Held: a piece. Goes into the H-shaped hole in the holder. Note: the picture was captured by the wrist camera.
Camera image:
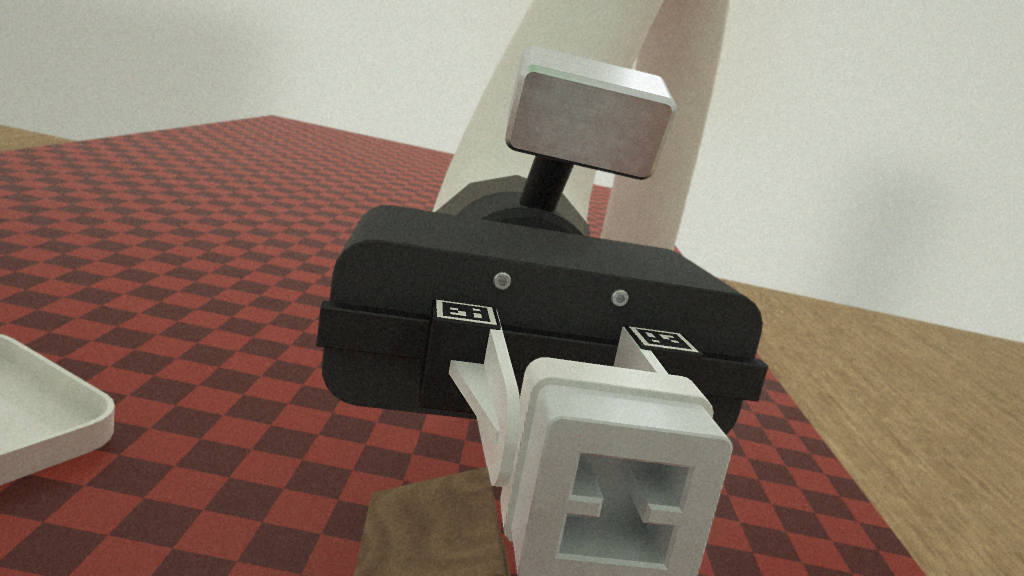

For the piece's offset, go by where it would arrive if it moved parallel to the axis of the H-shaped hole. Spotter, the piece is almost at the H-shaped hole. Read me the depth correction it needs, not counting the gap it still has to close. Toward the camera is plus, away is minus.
-12 mm
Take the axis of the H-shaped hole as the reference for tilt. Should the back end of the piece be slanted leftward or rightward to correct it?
It should be slanted leftward.
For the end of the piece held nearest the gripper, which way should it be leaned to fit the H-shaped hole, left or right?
left
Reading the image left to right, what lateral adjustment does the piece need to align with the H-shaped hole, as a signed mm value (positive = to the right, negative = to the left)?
+29 mm
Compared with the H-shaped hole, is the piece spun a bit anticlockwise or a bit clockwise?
anticlockwise
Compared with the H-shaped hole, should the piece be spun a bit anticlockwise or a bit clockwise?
clockwise
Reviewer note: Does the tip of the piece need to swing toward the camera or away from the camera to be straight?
The tip needs to swing 4° toward the camera.
